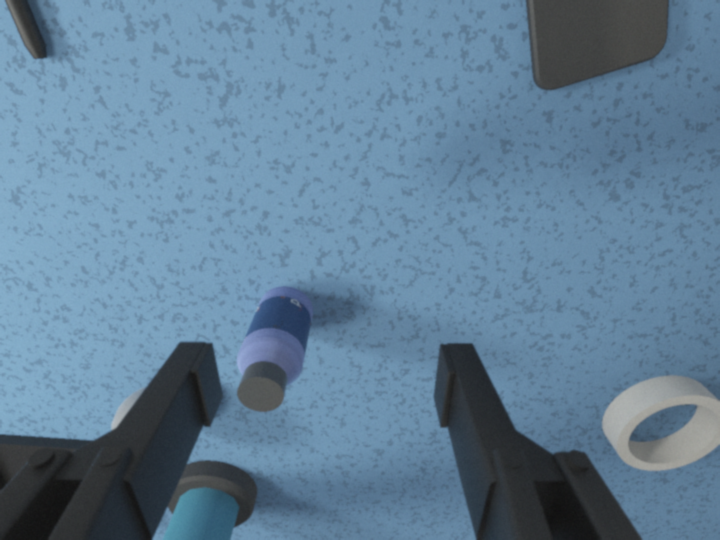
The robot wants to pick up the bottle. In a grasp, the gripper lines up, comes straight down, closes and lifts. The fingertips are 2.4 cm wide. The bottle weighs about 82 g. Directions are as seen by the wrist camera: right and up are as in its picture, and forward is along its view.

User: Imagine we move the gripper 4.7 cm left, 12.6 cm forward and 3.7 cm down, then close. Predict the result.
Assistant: It's held firmly, and lifts cleanly.
